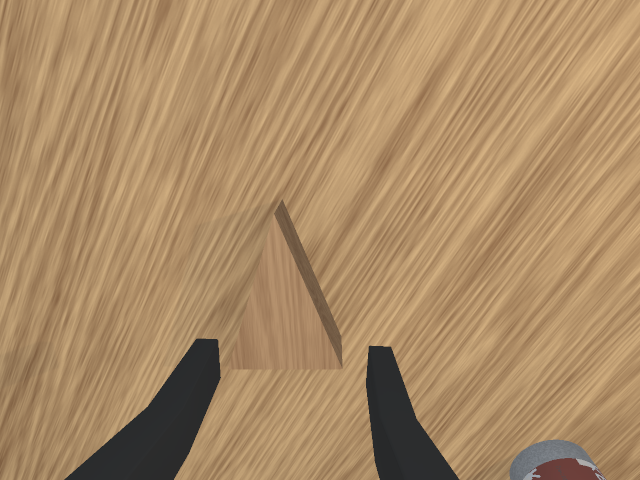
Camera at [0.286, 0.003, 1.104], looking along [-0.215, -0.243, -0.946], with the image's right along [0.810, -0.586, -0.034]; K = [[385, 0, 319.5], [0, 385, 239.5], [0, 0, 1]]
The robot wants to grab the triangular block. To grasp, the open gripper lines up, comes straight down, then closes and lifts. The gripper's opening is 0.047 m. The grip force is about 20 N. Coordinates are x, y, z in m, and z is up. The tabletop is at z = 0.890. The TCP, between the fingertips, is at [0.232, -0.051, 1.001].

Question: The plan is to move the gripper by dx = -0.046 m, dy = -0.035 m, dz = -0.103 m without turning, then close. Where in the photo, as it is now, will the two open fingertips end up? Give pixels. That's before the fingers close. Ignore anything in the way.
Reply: [246, 332] and [322, 335]

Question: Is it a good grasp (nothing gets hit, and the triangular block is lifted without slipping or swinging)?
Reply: No.
